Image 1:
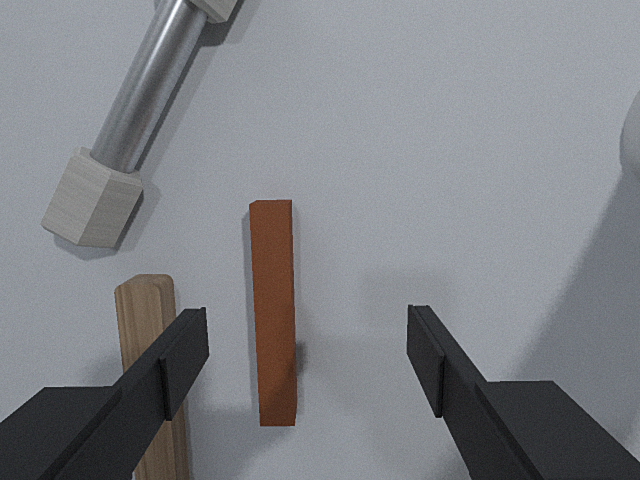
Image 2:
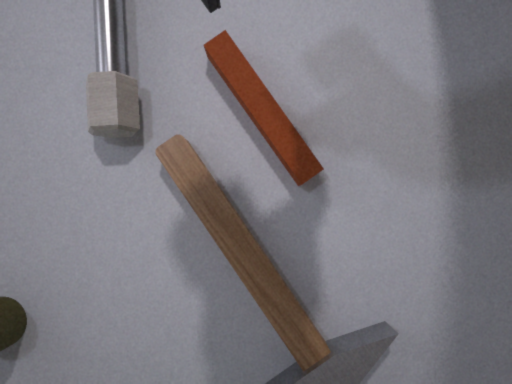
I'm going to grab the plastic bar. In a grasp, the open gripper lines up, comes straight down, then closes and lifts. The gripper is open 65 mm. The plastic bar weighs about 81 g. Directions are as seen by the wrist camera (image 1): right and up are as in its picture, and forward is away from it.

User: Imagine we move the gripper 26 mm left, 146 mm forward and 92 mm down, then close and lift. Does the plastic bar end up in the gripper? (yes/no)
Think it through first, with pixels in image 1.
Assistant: Open fingertips: (231, 414) and (323, 413)
Their height above the table: 9 mm
Way in: clear.
The fingers overlap it by 18 mm from their tips.
Width at the pads: 22 mm
Once gripped, the pads press on it head-on.
Weight: about 81 g
Center of mass: (275, 313), 72 mm horizontally from the middle of where it's gripped
The pads can hold that.
Answer: yes

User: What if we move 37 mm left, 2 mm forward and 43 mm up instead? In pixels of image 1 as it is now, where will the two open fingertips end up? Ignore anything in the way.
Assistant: (97, 201) and (294, 198)

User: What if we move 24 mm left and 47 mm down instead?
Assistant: (133, 475) and (332, 473)

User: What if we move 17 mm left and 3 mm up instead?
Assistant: (156, 323) and (354, 320)

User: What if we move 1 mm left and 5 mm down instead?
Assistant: (204, 346) and (403, 344)
